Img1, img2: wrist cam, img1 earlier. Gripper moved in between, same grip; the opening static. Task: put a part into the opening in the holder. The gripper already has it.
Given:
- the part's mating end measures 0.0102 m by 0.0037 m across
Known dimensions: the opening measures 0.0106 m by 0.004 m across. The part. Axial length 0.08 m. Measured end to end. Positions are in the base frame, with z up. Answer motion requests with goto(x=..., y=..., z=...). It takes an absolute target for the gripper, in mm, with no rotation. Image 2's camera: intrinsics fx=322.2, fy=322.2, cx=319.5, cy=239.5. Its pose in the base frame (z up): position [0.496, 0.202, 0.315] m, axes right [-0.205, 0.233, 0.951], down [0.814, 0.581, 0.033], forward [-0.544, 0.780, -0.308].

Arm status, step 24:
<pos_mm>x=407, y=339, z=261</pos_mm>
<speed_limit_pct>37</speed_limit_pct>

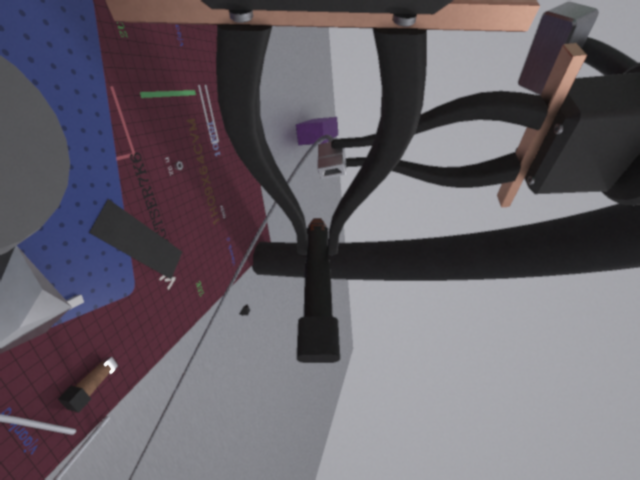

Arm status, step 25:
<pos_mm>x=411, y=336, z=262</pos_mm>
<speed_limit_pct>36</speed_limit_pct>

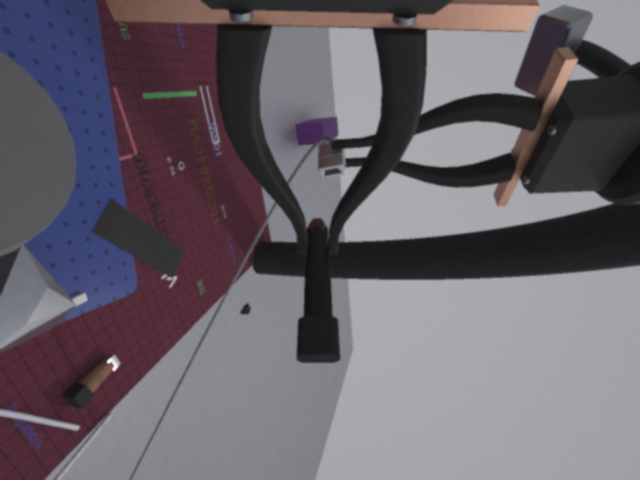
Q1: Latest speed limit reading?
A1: 36%

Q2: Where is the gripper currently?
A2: x=411, y=336, z=262

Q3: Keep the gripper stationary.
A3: goto(x=411, y=336, z=262)
